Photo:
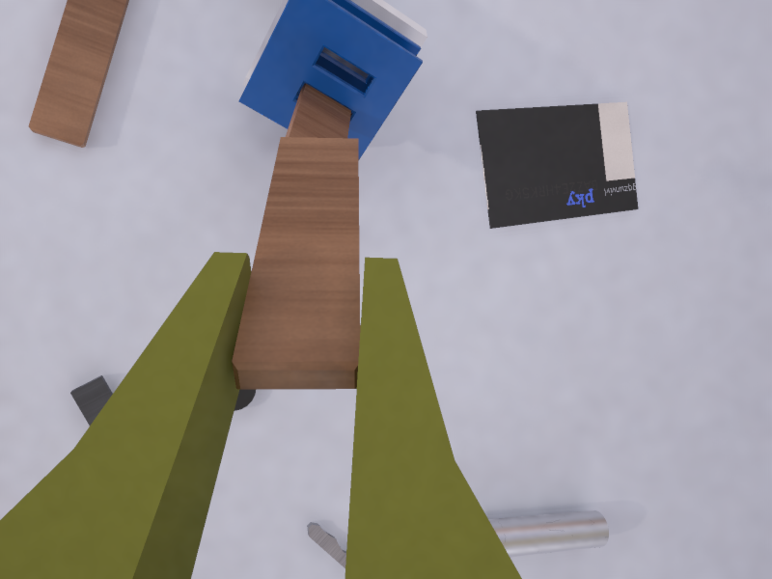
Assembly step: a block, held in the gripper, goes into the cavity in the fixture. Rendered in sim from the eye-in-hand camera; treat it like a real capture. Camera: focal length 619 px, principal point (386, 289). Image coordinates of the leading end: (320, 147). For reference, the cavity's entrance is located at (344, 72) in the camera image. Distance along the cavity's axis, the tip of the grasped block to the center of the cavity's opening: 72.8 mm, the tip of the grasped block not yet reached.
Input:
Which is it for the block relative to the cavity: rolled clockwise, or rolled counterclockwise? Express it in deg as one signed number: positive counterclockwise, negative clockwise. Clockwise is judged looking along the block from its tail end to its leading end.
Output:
29.9

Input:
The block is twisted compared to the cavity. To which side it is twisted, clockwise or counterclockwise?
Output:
Counterclockwise

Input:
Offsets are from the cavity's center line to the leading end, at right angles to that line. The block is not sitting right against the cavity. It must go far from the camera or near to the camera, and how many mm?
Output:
Far from the camera, by 5.2 mm.

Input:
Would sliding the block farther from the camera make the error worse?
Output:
No

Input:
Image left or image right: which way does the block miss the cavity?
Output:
Image left

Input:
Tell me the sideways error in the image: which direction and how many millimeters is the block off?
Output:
Left, 2.5 mm

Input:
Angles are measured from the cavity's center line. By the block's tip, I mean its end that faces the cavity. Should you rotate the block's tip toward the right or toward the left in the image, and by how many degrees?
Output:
Toward the right, 2.9°

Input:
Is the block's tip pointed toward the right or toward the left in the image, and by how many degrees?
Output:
Toward the left, 2.9°

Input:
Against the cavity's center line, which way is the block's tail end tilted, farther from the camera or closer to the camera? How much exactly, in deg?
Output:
0.9° farther

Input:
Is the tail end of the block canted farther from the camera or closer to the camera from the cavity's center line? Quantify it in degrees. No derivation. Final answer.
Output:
0.9° farther
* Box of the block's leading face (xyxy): [284, 138, 354, 155]
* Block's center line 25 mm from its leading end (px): (314, 201)
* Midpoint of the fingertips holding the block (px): (308, 289)
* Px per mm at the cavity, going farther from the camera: 3.0
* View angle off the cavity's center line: 18.2°
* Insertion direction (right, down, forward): [0.01, -0.60, 0.80]
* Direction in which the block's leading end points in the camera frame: [-0.04, -0.62, 0.78]
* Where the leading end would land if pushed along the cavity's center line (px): (340, 54)
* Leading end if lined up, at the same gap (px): (326, 169)
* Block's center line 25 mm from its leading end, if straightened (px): (308, 198)
